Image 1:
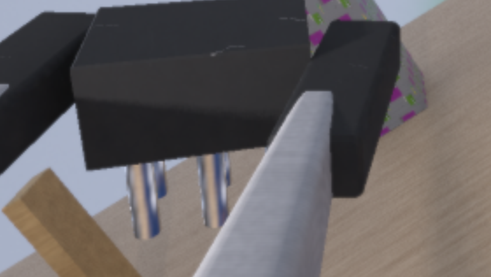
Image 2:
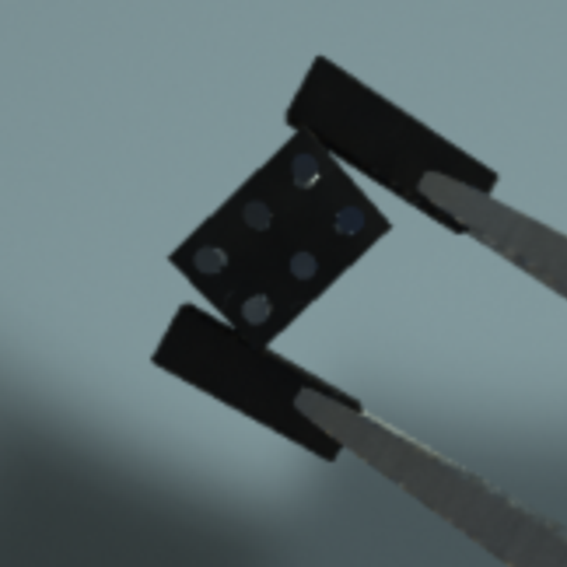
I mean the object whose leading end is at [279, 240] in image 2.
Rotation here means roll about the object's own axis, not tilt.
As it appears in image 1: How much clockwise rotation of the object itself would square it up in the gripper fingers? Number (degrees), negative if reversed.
+17
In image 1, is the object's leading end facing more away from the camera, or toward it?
Away
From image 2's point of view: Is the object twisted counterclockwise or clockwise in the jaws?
Clockwise
